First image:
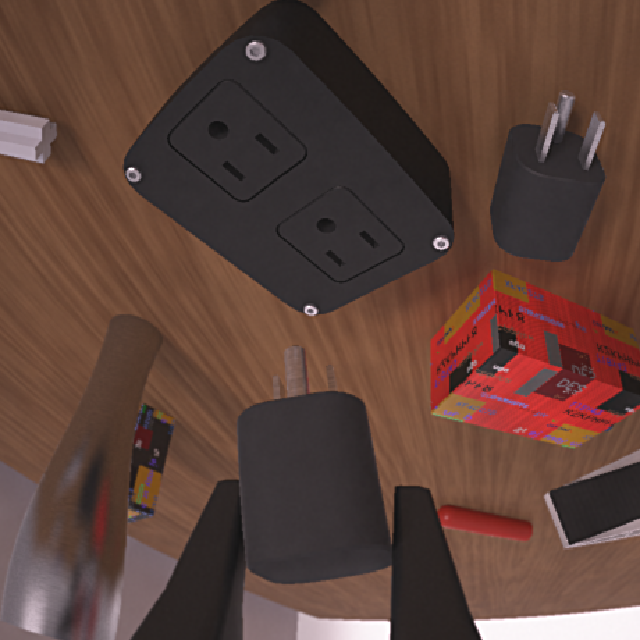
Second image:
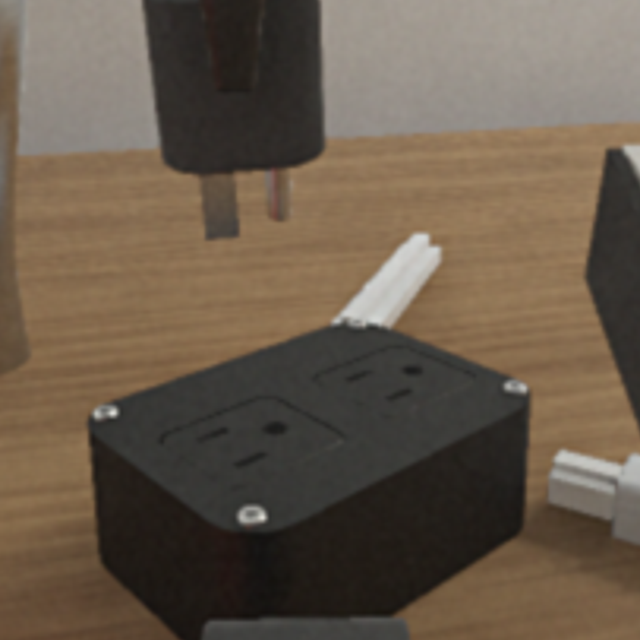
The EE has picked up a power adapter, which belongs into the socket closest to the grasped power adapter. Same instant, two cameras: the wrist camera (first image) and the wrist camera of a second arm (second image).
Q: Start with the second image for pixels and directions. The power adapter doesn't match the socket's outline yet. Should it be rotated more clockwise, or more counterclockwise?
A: It should be rotated more counterclockwise.

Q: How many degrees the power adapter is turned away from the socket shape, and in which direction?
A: 35° clockwise

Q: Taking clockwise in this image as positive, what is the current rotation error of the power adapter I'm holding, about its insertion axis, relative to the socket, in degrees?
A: +35°

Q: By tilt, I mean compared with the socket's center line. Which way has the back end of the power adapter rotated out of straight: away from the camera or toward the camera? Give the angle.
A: Toward the camera, 12°

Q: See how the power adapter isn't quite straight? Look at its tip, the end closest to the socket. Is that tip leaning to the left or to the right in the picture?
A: Right

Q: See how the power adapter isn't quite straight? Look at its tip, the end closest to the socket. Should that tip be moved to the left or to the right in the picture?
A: Left

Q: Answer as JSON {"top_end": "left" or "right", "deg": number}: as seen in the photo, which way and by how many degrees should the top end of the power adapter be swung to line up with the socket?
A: {"top_end": "right", "deg": 2}

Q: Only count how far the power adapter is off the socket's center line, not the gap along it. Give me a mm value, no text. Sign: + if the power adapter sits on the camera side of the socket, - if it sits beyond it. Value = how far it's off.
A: -4.5

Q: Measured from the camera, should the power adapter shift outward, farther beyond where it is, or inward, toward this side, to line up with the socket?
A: Inward

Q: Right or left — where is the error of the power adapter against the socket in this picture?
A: Right

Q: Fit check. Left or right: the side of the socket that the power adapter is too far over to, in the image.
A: Right

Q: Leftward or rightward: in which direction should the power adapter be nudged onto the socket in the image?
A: Leftward
